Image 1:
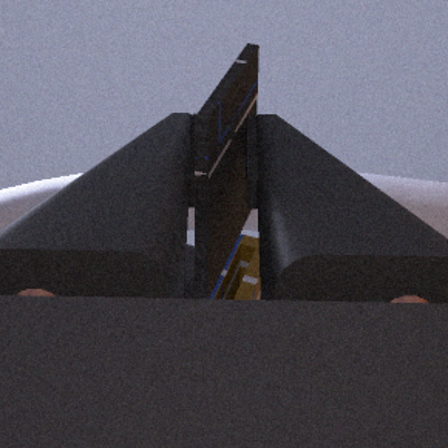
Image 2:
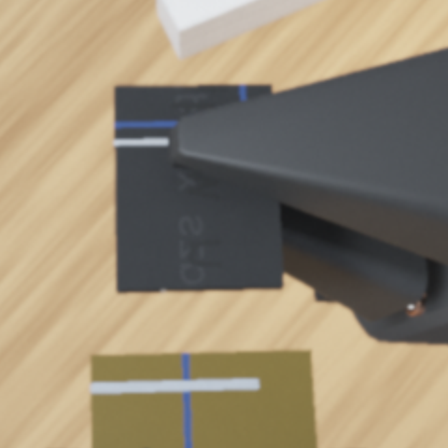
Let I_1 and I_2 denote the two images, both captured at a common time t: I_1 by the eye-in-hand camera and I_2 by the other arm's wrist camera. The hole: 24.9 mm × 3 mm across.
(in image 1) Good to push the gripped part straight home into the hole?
Yes. It's lined up and straight, so slide it straight in.
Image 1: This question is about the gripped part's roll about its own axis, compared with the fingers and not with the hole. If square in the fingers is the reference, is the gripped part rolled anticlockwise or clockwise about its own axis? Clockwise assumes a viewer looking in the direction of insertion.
clockwise
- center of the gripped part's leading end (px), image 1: (226, 248)
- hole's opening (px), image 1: (226, 294)
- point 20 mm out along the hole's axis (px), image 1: (228, 195)
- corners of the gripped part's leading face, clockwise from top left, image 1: (242, 203), (254, 205), (207, 303), (194, 299)
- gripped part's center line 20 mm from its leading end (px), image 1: (228, 144)
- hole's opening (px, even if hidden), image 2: (200, 357)
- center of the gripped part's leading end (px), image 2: (200, 290)
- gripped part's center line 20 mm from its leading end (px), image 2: (195, 160)
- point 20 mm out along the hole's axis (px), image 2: (196, 222)
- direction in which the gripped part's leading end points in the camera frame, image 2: [0.04, 0.96, -0.26]
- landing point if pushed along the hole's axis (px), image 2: (202, 357)
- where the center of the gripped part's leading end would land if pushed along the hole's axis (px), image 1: (226, 295)
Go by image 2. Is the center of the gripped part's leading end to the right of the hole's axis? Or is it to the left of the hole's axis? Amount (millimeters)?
0.3 mm right
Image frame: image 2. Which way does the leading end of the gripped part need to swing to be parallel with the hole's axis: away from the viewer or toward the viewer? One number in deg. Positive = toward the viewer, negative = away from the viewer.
0
